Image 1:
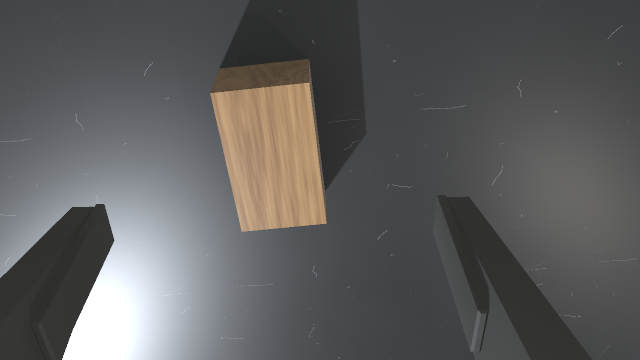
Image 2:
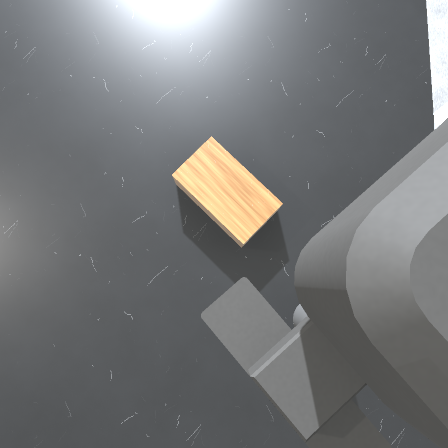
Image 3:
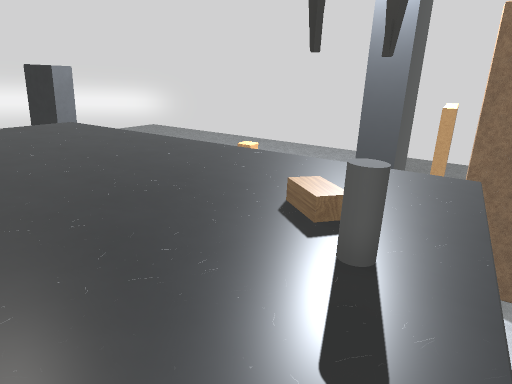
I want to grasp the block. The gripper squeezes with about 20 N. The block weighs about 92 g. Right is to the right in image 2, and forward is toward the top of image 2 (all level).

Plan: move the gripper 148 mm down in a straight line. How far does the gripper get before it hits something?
All the way
